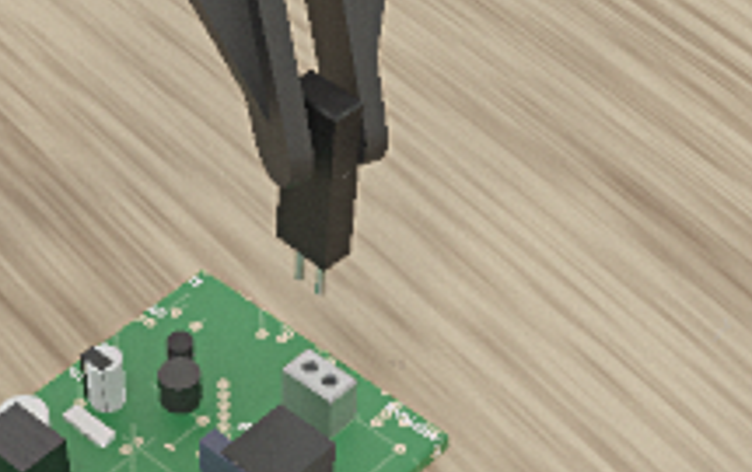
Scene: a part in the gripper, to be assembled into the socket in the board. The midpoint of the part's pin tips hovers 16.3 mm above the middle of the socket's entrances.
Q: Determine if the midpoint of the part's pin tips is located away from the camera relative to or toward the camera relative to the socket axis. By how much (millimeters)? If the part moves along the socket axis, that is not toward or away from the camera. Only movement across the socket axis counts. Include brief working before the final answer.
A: Tip at x=310, y=284, socket at x=319, y=373
Gap along the axis ≈ 16.3 mm
Pushed straight in, it lands at x=307, y=374
Its miss has a component of 1.7 px toward the camera
Scale that way ≈ 5.72 px/mm
Offset = 1.7 / 5.72 = 0.3 mm
Answer: Toward, 0.3 mm

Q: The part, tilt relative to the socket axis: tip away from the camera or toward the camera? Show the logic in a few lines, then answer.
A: If it were straight, the part would be seen about 45° from end-on
It's seen about 43° from end-on
Its tail end leans 45 - 43 = 2° toward the camera, so its tip points away from the camera
Answer: Away

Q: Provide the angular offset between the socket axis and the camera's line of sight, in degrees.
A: 42 deg

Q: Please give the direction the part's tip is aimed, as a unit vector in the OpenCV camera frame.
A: [-0.01, 0.52, 0.85]
